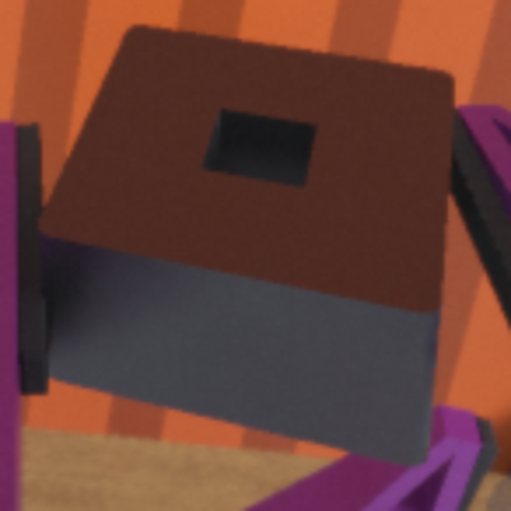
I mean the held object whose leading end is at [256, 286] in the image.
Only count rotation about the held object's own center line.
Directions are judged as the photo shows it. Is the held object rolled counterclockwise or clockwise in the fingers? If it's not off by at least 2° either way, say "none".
Clockwise
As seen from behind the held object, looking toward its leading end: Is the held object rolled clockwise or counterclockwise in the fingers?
Clockwise
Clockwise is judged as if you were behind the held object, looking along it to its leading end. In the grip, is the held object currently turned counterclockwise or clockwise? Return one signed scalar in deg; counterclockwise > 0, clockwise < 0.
-18.9
